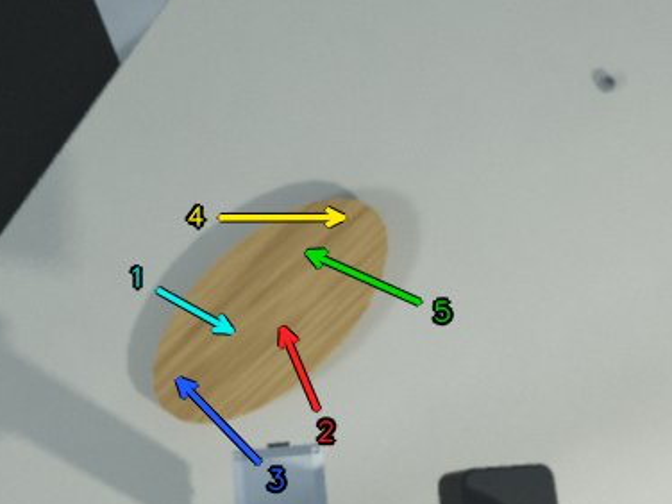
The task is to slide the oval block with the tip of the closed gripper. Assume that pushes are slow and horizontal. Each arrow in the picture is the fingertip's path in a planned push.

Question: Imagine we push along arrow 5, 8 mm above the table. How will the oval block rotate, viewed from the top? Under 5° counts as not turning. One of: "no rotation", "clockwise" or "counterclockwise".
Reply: counterclockwise
